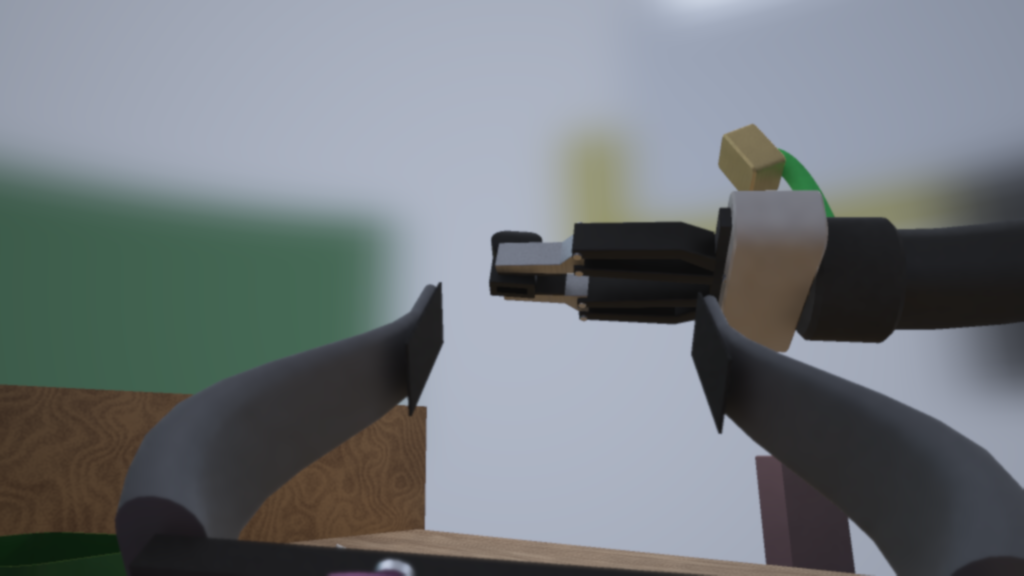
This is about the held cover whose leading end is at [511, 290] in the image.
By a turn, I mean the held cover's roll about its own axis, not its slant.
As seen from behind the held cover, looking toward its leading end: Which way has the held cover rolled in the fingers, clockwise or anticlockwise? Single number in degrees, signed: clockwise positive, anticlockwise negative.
-6
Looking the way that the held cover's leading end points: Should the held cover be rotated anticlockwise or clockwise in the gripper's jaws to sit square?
Clockwise
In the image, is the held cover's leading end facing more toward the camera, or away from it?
Toward
